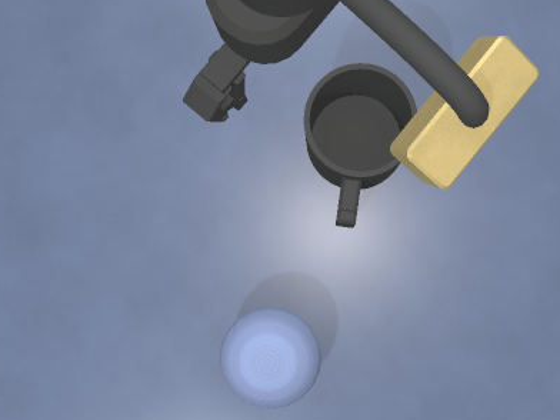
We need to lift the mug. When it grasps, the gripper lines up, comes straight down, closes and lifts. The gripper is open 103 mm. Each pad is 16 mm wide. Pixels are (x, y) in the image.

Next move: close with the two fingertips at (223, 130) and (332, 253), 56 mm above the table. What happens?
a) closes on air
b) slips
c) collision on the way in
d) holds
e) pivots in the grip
a
